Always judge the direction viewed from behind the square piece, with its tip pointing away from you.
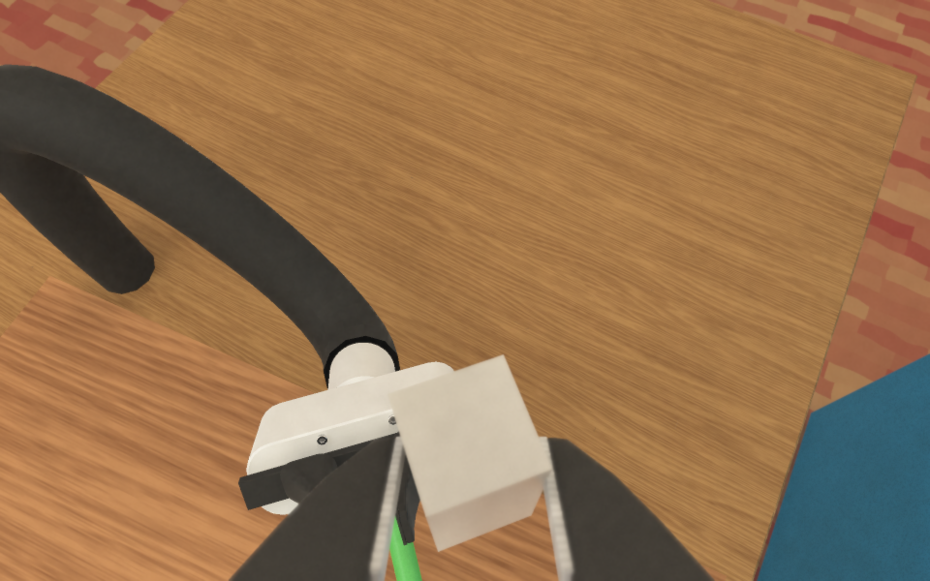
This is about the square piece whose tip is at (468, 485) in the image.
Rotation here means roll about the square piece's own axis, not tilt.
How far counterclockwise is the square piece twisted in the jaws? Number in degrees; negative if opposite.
+20.1
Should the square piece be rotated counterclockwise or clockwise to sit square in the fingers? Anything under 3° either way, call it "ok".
Clockwise
